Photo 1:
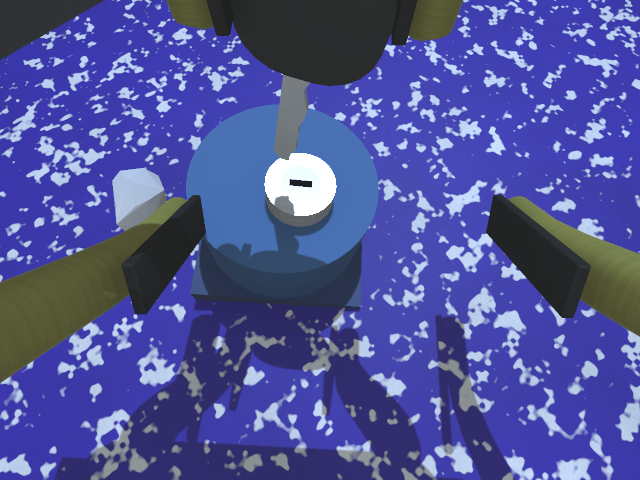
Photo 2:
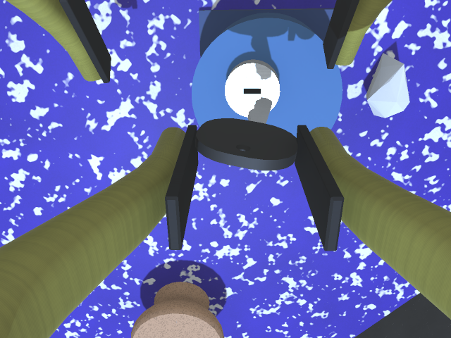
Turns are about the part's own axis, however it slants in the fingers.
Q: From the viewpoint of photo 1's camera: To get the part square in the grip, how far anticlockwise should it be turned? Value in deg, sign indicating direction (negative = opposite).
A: 8

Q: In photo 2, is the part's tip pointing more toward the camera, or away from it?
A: Away
